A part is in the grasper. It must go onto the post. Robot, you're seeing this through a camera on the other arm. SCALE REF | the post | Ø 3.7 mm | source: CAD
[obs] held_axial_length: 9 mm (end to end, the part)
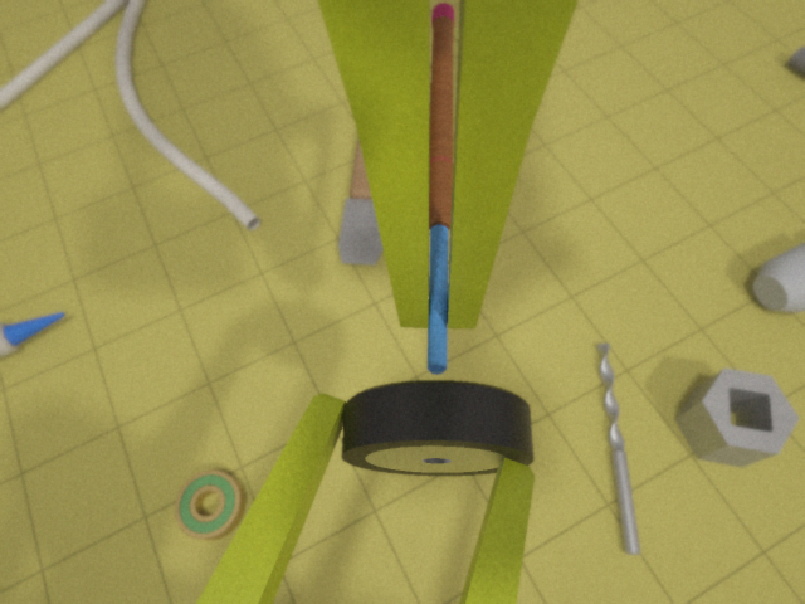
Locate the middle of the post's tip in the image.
(436, 372)
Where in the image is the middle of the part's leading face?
(436, 406)
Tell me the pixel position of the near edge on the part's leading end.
(437, 378)
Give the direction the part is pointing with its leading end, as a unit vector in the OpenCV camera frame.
[0.02, -0.90, 0.43]
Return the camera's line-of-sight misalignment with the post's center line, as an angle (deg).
71 degrees
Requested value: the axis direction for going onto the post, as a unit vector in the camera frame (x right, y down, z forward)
[0.04, -0.90, 0.44]
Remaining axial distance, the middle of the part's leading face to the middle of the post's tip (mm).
6.8 mm
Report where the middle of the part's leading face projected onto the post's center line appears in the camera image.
(436, 409)
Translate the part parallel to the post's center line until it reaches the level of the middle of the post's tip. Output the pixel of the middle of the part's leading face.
(437, 370)
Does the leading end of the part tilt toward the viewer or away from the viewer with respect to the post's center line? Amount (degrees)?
0 degrees
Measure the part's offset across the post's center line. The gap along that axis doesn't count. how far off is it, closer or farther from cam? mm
closer, 1.5 mm
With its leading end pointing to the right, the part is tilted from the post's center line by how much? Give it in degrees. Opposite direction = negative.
-1
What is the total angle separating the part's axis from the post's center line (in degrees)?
1 degree
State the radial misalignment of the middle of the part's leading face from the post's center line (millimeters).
1.5 mm
